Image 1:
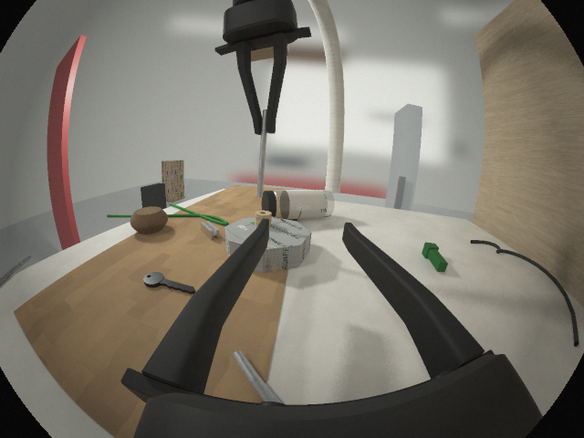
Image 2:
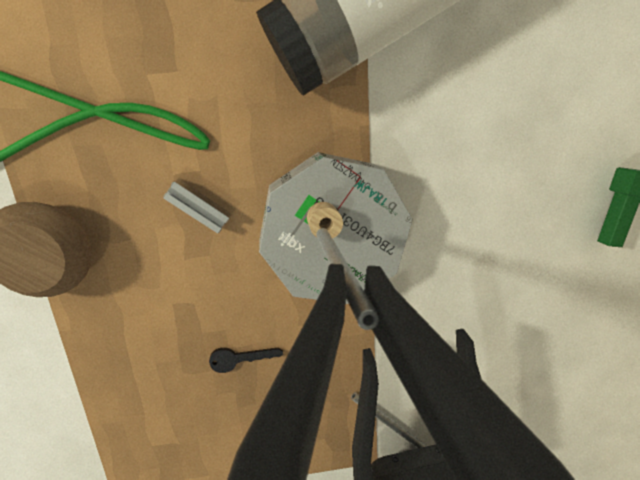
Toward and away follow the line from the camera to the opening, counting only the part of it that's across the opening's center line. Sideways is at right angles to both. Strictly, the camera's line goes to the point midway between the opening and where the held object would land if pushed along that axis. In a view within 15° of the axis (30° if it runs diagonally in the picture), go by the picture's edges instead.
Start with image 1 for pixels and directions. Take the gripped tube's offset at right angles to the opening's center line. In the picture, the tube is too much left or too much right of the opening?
Too much left
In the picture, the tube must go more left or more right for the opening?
More right
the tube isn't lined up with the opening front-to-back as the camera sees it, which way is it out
back, away from the camera
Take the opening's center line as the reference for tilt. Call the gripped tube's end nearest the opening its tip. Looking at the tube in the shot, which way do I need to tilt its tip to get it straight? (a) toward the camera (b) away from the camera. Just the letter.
b
